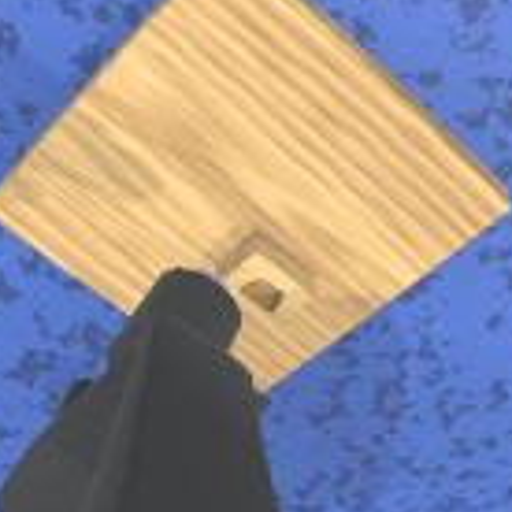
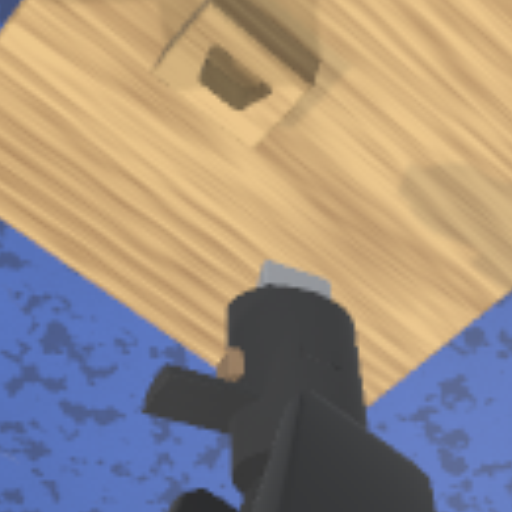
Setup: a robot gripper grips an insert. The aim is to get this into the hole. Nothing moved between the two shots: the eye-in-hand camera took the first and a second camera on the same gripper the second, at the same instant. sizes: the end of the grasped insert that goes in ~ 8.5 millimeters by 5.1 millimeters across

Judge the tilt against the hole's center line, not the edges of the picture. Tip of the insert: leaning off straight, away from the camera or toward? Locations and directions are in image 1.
Away
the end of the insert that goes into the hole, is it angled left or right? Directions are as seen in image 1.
right
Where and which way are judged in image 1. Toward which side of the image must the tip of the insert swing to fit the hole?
Left
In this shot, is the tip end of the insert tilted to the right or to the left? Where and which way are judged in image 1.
It's tilted to the right.
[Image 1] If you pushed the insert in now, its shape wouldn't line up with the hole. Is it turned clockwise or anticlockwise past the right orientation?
It's turned anticlockwise past it.
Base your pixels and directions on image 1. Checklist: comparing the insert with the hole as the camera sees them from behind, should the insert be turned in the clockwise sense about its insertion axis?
Yes
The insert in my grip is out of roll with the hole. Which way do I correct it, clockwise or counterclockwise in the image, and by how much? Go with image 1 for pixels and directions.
Clockwise, by 10.8°.
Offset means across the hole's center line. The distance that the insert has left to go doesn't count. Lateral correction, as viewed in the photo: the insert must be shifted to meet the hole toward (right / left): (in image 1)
Right
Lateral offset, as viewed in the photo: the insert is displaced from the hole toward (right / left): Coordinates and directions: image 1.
Left
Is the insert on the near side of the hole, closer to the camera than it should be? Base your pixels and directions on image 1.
Yes
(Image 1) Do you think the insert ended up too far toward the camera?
Yes
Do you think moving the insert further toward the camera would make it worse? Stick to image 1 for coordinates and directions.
Yes
